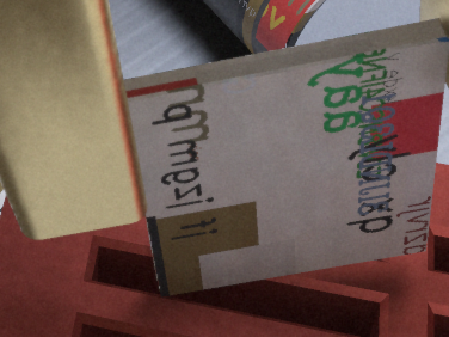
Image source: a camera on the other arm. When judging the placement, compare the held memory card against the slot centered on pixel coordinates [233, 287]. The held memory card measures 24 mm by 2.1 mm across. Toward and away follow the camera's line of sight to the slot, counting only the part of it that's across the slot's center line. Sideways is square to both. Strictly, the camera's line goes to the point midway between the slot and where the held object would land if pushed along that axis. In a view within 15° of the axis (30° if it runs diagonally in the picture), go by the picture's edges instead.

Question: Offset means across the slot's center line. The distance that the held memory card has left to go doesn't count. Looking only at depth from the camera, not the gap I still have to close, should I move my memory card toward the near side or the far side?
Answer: Toward the near side.
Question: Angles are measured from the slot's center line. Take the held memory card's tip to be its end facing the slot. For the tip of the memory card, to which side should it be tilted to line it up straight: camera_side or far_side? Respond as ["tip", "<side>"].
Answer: ["tip", "camera_side"]
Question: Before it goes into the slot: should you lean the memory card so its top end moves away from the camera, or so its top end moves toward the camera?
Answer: away
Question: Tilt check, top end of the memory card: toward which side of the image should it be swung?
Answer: Right
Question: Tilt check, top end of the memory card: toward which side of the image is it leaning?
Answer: Left
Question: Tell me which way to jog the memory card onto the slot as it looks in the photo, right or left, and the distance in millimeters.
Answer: Left, 4.4 millimeters
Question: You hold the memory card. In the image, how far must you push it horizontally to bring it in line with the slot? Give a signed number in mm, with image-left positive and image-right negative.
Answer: +4.4 mm
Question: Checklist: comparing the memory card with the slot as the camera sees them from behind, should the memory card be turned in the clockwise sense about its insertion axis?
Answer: Yes
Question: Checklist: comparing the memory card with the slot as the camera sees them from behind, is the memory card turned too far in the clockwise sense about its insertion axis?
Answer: No
